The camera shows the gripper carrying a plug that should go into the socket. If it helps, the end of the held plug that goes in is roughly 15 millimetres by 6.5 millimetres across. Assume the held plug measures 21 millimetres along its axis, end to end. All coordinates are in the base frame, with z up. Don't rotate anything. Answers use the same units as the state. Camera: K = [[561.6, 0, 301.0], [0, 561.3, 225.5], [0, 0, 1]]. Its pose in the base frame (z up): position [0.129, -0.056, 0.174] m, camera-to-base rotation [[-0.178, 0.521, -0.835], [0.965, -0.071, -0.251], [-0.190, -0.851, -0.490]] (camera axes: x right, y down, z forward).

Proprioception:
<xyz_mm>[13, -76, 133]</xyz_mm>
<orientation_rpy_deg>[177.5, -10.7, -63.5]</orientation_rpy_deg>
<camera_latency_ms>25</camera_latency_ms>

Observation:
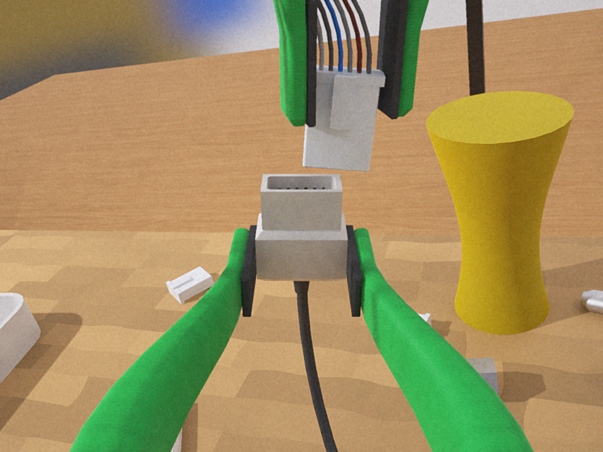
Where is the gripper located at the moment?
[13, -76, 133]
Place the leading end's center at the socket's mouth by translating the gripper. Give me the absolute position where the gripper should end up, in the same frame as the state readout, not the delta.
[18, -83, 132]
